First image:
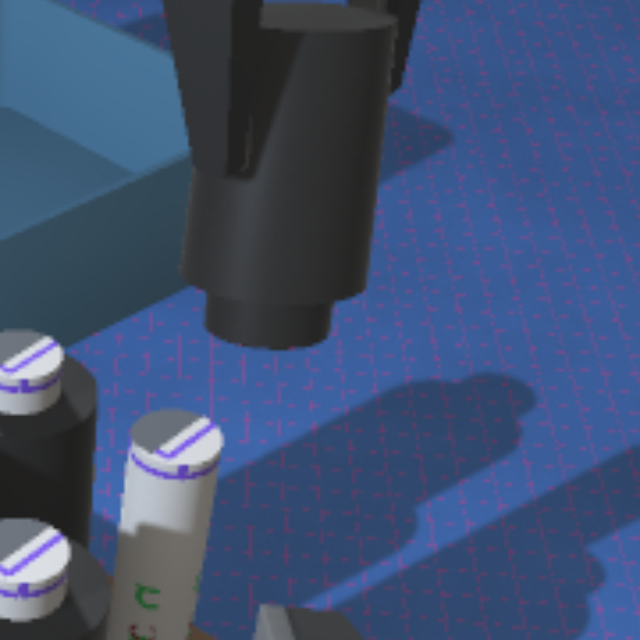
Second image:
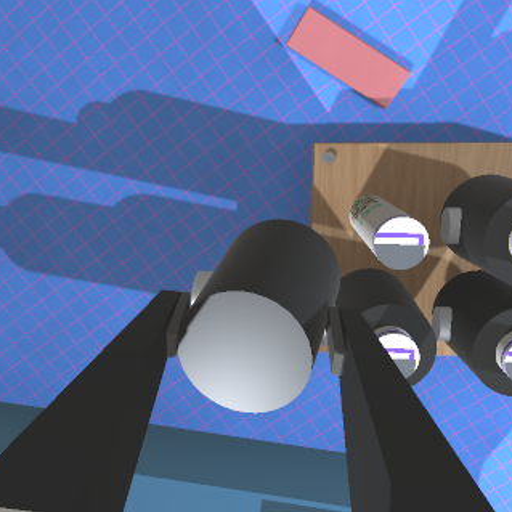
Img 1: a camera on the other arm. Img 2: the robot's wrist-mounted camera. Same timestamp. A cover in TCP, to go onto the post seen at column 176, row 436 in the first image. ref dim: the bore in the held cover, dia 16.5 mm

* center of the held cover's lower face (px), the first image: [265, 328]
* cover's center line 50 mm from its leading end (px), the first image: [299, 49]
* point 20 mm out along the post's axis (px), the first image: [189, 340]
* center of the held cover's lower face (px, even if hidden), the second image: [287, 262]
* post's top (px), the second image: [401, 243]
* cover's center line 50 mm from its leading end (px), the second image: [248, 342]
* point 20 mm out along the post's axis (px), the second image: [416, 257]
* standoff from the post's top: 3.5 mm
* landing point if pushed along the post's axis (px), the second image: [287, 260]
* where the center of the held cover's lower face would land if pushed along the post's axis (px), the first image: [262, 344]

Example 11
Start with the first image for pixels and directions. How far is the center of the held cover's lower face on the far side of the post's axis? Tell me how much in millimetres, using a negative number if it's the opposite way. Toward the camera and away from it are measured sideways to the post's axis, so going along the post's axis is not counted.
31.6

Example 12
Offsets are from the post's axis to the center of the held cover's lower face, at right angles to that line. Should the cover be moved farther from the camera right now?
No

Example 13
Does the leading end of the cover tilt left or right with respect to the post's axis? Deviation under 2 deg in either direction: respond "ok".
right

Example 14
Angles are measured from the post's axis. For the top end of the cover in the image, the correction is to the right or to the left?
right

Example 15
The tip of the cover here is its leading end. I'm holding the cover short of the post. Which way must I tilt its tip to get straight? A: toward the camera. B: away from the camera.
B

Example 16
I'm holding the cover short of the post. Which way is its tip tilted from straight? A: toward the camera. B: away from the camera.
A

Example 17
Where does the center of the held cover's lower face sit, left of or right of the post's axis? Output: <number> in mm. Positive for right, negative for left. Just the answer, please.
12.5

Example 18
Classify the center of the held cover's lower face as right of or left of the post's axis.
right
